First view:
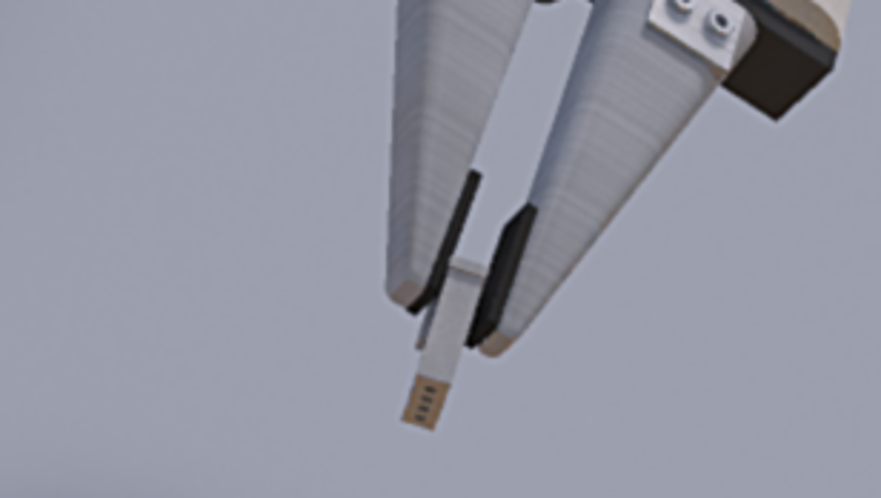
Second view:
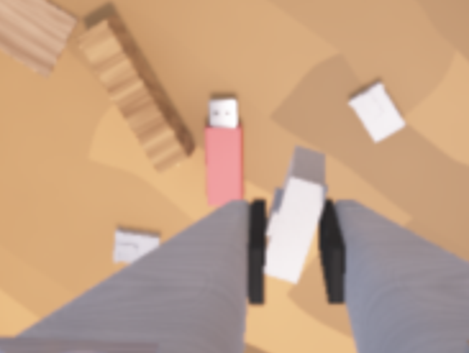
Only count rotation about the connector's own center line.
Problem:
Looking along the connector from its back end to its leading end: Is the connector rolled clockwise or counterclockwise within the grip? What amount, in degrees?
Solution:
17° clockwise
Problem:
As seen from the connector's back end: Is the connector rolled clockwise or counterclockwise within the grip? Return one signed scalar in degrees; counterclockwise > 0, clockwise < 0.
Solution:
-17
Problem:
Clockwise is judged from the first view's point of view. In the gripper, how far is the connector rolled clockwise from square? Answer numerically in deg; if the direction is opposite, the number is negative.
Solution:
-17
